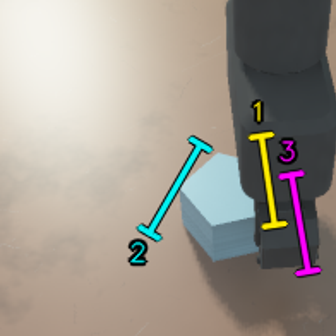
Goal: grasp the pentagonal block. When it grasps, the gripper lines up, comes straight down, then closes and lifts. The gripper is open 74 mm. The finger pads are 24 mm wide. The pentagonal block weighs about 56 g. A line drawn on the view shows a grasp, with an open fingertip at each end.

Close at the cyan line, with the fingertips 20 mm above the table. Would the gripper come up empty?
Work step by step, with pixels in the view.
Open fingertips: (149, 232) and (200, 144)
Way in: clear.
The fingers overlap it by 10 mm from their tips.
They only catch its edge, so the first finger pushes it aside.
Answer: Yes
